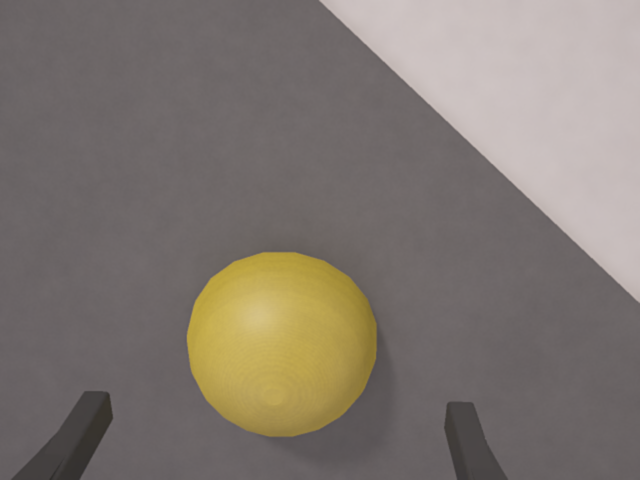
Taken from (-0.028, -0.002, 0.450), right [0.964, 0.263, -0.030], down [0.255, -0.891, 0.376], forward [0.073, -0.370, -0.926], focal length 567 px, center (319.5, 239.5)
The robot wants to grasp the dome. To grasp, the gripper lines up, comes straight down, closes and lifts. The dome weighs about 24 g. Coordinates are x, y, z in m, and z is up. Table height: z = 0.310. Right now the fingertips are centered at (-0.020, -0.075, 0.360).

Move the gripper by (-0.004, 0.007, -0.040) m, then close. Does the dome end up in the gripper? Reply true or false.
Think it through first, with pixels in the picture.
Open fingertips: (157, 278) and (412, 284)
Their height above the table: 0.011 m
Way in: clear.
The fingers overlap it by 0.006 m from their tips.
They meet a corner or a slope.
That's too steep for friction to hold.
Answer: false
